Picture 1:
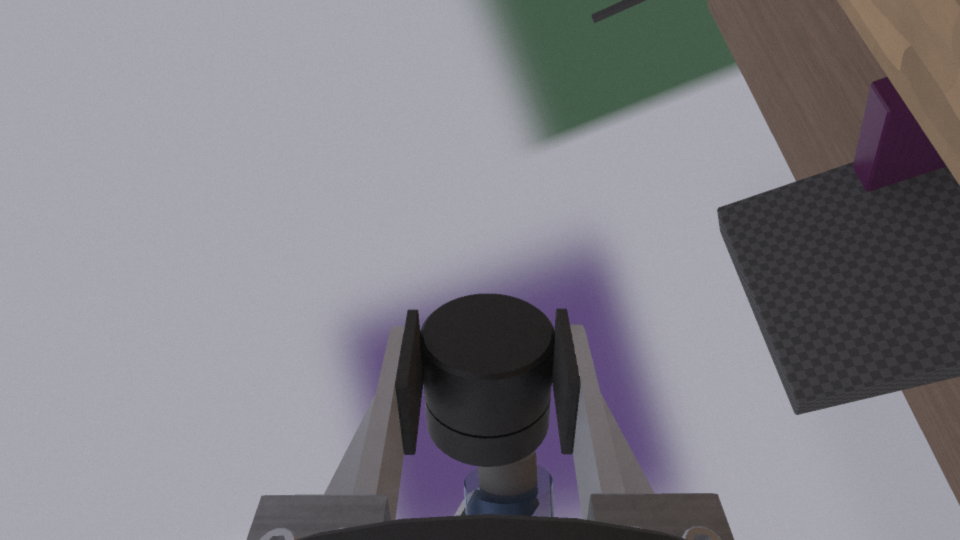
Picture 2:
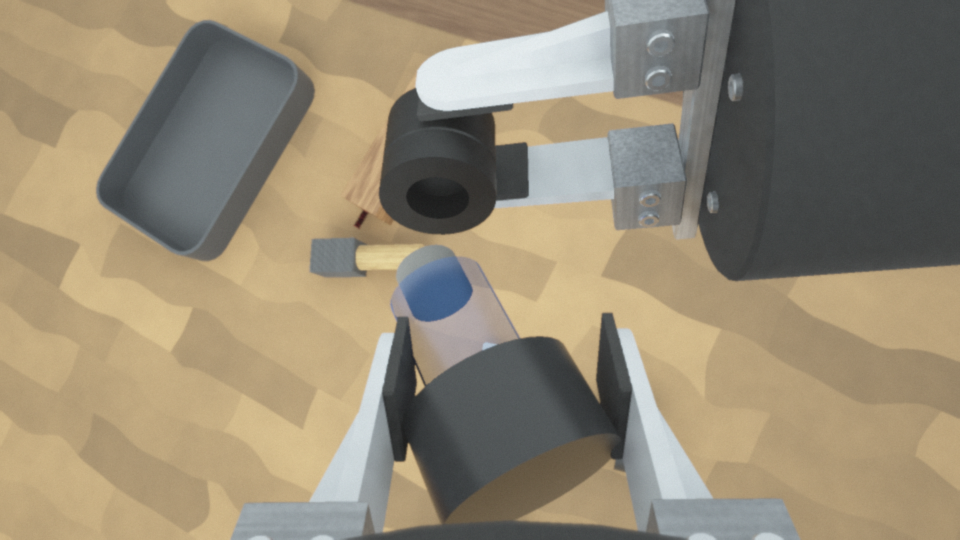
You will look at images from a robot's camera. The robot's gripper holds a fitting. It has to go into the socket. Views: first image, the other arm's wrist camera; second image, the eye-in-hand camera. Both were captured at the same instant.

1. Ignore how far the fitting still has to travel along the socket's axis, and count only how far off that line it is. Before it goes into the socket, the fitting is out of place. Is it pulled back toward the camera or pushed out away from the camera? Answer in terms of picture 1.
Pushed out
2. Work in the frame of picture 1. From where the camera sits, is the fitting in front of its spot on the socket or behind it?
behind
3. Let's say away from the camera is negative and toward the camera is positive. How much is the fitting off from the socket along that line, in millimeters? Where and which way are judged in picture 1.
-3.3 mm
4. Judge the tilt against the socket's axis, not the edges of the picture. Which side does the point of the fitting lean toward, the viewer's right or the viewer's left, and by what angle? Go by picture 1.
The viewer's left, 3.4°
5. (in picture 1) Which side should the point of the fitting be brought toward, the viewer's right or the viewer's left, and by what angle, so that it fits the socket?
The viewer's right, 3.4°
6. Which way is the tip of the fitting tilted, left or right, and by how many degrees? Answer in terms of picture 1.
Left, 3.4 degrees
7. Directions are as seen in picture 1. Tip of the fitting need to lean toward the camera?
Yes
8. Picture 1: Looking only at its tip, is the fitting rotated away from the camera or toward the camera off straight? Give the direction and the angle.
Away from the camera, 24.3°
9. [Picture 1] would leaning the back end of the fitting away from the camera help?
yes
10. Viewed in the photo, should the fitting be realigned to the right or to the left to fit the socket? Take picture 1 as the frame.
Left
